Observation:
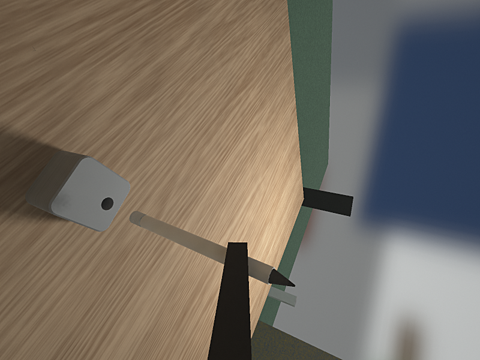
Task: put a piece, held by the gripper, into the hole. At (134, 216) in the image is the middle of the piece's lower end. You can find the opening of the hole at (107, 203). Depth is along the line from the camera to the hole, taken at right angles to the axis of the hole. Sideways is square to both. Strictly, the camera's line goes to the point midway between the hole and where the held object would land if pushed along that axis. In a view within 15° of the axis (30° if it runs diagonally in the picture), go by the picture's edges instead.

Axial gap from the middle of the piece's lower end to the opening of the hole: 26 mm

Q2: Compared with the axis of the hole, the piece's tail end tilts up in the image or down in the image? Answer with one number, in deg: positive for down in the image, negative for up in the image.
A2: 3

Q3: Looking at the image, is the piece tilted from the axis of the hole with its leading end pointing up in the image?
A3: Yes
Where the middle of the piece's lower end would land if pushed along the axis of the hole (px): (111, 208)
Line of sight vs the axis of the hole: 37 deg
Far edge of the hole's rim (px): (112, 205)

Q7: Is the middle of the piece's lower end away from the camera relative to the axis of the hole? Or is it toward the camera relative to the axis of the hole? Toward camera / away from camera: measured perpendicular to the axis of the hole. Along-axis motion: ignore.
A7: Away

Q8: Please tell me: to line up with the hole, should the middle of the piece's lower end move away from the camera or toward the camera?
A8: Toward
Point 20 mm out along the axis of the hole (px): (124, 209)
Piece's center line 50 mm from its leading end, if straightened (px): (186, 235)

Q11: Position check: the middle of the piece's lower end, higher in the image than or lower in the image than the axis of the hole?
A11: Lower
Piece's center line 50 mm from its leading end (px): (185, 238)
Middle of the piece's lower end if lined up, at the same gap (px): (130, 211)
